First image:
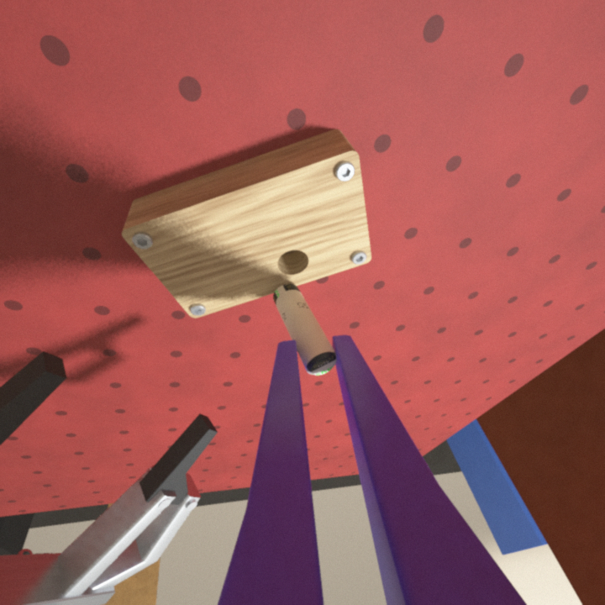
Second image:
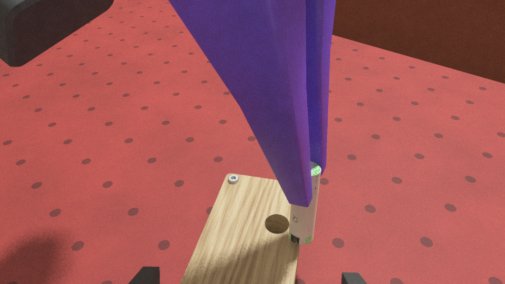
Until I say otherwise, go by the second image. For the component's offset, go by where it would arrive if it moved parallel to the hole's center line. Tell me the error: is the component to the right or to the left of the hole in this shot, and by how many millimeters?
To the right, 13 millimeters
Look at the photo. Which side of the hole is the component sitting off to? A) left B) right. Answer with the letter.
B
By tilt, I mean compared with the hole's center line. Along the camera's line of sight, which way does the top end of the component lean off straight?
Away from the camera
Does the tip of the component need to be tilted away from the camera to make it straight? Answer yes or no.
yes
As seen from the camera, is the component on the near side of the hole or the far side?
near
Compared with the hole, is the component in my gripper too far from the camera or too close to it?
It's too close to the camera.
